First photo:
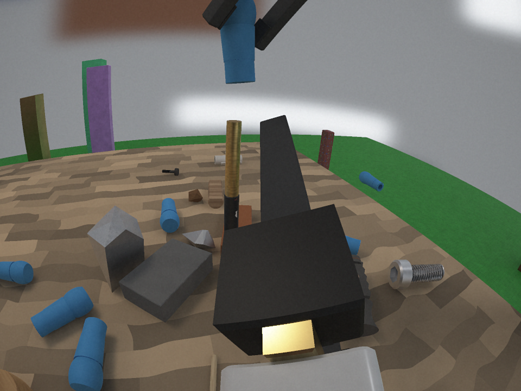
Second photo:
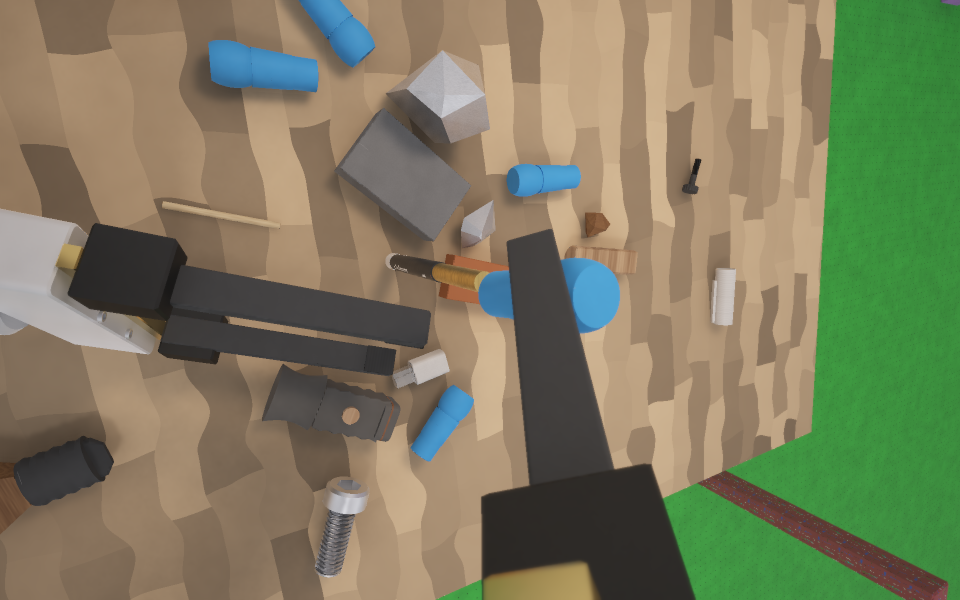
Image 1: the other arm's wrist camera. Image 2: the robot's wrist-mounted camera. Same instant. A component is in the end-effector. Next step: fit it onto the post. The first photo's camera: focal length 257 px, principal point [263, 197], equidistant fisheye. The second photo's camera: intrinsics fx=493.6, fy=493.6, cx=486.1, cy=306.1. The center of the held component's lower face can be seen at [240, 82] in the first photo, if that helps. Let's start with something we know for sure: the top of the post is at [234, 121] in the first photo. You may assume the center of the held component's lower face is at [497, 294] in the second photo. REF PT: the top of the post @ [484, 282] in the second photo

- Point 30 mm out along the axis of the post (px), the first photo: [236, 77]
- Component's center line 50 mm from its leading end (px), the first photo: [236, 9]
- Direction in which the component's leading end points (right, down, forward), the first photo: [0.05, 0.92, 0.39]
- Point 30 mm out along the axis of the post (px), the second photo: [516, 290]
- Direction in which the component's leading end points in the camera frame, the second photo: [-0.51, -0.03, 0.86]
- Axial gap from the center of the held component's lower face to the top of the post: 26.7 mm
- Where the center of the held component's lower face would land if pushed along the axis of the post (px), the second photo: [470, 286]
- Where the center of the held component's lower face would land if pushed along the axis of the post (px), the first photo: [238, 122]
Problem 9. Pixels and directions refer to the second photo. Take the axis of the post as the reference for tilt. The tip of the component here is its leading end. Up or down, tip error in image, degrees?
Down 7°
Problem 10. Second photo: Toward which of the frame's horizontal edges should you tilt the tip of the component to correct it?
Toward the top edge
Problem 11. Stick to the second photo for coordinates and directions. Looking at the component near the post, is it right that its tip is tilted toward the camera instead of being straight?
Yes
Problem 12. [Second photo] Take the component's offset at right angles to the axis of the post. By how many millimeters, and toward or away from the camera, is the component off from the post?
6.4 mm toward the camera.
